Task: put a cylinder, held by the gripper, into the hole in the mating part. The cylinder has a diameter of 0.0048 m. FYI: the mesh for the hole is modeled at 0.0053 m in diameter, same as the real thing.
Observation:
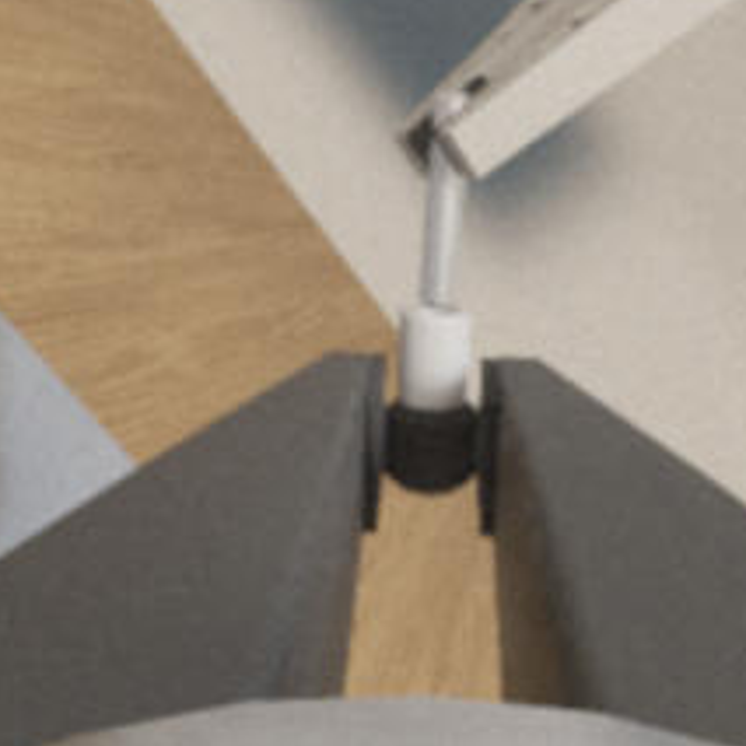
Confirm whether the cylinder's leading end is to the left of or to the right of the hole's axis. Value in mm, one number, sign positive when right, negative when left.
0.2
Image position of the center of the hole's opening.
(435, 309)
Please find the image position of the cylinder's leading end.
(436, 304)
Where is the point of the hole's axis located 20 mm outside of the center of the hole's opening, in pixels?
(439, 156)
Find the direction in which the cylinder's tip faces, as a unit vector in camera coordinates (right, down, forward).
[-0.08, 0.98, 0.20]
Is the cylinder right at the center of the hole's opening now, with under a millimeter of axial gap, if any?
Yes
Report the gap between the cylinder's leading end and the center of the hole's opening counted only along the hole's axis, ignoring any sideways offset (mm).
0.2 mm
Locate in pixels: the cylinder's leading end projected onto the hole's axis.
(435, 307)
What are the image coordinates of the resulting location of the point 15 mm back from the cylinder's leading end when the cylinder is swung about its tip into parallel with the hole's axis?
(439, 191)
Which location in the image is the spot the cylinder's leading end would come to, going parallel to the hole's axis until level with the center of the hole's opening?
(436, 305)
